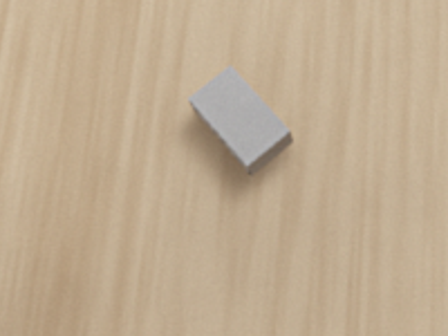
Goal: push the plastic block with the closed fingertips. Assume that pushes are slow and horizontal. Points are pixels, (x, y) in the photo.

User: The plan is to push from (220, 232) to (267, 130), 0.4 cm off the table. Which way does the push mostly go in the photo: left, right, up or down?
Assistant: up

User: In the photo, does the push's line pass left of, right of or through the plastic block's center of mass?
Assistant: Right of it

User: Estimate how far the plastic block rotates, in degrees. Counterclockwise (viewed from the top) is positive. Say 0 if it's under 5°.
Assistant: 49
